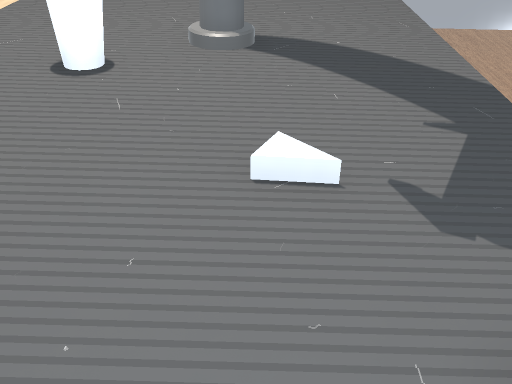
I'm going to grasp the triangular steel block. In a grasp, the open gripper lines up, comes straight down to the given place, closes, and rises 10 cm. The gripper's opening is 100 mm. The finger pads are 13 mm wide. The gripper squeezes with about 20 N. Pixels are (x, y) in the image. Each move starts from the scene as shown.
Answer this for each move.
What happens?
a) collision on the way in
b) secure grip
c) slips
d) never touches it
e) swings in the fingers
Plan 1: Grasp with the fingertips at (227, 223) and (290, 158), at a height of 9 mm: a
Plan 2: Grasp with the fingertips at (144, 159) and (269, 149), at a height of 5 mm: a
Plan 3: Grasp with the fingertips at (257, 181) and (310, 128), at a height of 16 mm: b
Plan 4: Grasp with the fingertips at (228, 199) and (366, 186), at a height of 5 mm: d
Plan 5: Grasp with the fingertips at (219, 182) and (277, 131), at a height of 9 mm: d
